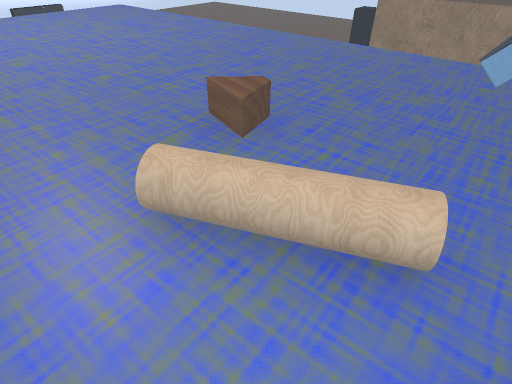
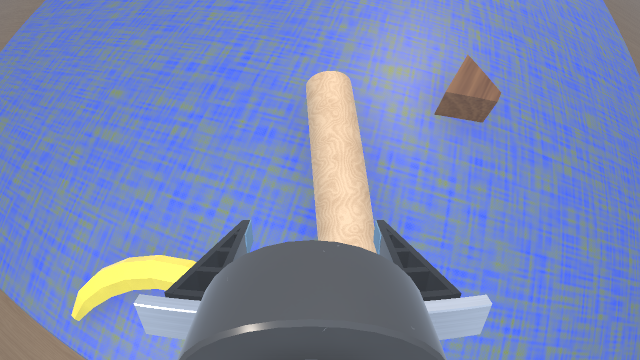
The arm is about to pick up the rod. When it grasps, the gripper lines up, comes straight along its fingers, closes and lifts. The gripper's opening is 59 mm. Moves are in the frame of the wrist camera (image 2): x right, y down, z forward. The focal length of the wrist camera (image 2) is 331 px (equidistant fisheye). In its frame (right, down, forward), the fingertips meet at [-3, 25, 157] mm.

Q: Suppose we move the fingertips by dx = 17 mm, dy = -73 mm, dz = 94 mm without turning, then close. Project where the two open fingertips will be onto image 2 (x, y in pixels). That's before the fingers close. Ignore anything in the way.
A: [299, 117] and [375, 118]

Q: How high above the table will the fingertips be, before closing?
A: 42 mm

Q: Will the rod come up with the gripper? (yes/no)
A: no
